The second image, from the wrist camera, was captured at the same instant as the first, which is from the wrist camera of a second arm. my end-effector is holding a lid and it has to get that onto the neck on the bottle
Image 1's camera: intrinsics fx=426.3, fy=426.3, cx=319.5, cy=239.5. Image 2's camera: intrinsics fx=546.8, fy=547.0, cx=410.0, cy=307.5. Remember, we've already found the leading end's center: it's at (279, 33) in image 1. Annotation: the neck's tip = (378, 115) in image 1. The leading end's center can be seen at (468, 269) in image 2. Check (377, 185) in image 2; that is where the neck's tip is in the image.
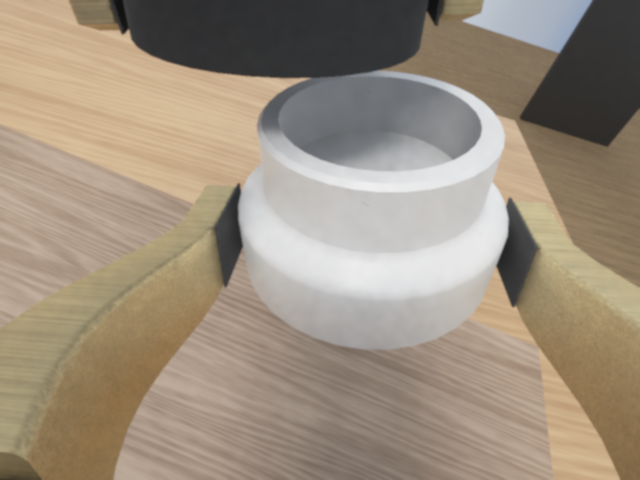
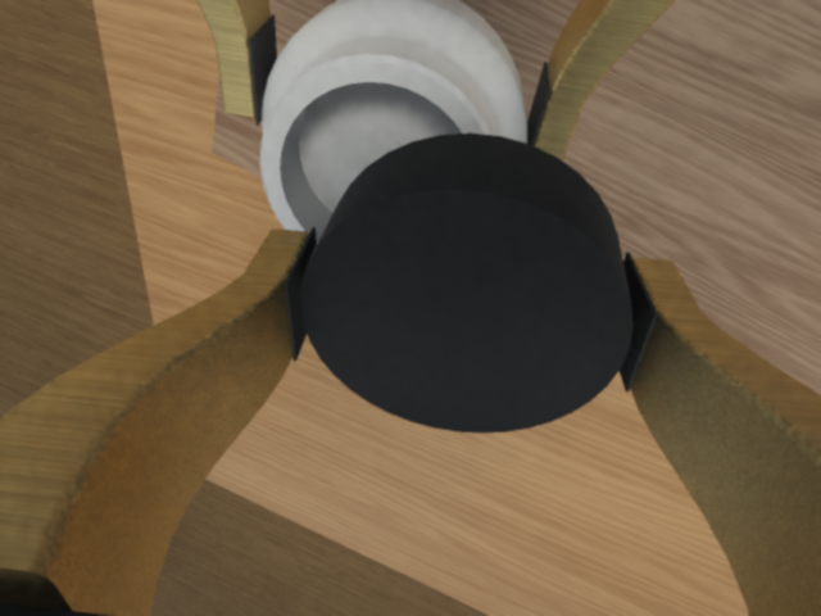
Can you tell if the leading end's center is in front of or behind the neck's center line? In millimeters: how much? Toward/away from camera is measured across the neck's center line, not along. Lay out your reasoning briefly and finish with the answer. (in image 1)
Image 1: leading end at (279, 33), neck at (378, 115)
Image 2: leading end at (468, 269), neck at (377, 185)
Let g be the gap along the axis, d the offset away from image 1's camera, and s the offset to the right in image 1
s ≈ -21.5 mm
In image 1 it looks 15.5 mm out along the axis: 0.9 g + 0.44 d + 0.05 s = 15.5
In image 2 it looks 8.9 mm out along the axis: 0.46 g + 0.85 d + 0.27 s = 8.9
Solving: g = 13.5 mm, d = 10.0 mm
Answer: 10.0 mm behind
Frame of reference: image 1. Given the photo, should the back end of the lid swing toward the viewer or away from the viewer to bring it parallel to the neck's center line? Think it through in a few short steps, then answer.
If it were straight, the lid would be seen about 73° from end-on
It's seen about 77° from end-on
Its back end leans 77 - 73 = 4° away from the viewer, so its leading end points toward the viewer
Answer: Toward
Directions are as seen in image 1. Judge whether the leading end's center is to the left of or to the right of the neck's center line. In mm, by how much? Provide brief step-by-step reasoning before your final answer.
Leading end at (279, 33), neck at (378, 115)
Gap along the axis ≈ 13.7 mm
Pushed straight on, it lands at (283, 95)
Its miss has a component of 95.1 px to the left
Scale that way ≈ 4.41 px/mm
Offset = 95.1 / 4.41 = 21.6 mm
Answer: 21.6 mm left
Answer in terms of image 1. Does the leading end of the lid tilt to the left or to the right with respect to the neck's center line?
Left
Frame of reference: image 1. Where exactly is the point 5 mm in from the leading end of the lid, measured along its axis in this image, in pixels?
(279, 7)
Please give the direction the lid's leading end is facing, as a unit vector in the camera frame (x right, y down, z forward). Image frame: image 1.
[-0.05, 0.78, 0.62]
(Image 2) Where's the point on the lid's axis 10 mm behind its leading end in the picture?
(463, 300)
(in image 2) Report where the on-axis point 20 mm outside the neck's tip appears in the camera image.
(360, 231)
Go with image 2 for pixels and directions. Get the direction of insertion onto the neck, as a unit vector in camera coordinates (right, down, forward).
[0.12, -0.61, 0.78]
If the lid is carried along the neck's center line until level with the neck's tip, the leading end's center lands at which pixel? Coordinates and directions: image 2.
(470, 235)
